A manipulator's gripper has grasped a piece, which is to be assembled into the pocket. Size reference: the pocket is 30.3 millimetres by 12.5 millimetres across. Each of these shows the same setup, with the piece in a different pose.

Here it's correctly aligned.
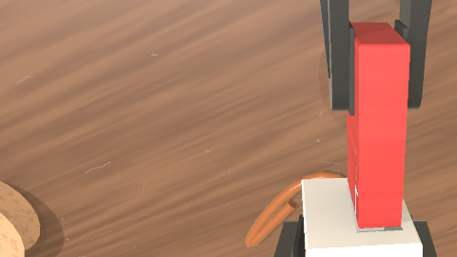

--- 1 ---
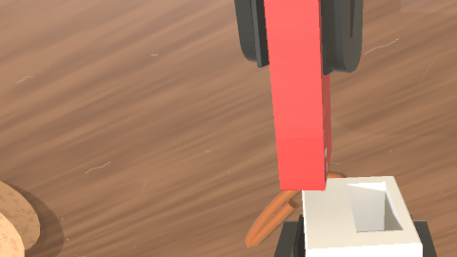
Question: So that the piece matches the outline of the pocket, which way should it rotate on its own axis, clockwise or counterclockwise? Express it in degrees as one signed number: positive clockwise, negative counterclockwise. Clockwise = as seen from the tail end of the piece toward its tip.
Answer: -7.4

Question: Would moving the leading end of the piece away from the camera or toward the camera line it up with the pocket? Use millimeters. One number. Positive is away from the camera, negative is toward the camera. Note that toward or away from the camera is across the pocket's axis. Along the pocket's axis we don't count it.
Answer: -2

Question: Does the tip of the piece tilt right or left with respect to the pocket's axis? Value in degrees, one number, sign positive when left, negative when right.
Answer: -0.1

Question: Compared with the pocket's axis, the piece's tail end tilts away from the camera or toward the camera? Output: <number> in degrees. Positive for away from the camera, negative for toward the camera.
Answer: -0.4

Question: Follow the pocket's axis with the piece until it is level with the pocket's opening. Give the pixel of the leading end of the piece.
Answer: (310, 202)

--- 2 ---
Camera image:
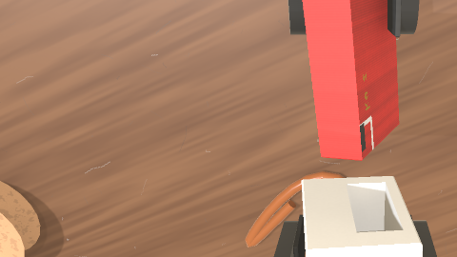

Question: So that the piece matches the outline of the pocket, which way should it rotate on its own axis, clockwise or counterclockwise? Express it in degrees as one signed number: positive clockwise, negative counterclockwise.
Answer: -28.7

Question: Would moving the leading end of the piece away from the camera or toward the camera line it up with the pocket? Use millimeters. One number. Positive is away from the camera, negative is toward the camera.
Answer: -3

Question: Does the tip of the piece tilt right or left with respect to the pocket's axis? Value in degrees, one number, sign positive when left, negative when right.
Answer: -4.5

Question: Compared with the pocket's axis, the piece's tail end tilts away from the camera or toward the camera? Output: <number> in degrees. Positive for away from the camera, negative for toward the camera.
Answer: 1.1

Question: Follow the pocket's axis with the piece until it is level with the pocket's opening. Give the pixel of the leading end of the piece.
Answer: (362, 200)

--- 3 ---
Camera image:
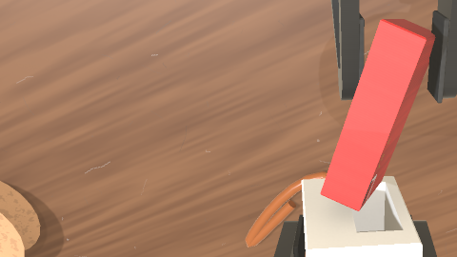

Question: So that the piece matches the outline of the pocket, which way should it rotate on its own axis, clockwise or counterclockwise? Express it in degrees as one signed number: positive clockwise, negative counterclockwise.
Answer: -22.2

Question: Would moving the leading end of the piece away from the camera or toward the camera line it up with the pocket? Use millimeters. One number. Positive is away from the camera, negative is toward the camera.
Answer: -4

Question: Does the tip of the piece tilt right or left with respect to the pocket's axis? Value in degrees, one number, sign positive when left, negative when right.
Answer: 19.4

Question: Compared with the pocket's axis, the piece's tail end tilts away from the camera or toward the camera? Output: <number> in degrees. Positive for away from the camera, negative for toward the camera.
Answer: 3.0

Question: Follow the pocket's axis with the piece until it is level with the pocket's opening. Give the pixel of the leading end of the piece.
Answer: (353, 199)

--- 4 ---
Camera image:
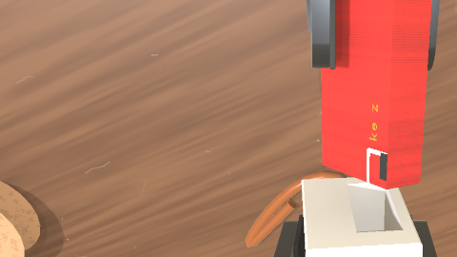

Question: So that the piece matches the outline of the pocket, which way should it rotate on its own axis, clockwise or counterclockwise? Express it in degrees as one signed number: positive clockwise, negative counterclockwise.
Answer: 29.6

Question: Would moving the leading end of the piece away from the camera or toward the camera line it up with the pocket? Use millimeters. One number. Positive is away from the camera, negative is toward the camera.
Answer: 2

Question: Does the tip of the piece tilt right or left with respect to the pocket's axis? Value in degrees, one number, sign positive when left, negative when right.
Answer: 0.7

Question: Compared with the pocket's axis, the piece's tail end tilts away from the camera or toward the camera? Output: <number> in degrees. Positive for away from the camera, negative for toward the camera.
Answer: 9.1

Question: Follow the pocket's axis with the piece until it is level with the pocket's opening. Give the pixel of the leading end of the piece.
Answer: (368, 207)
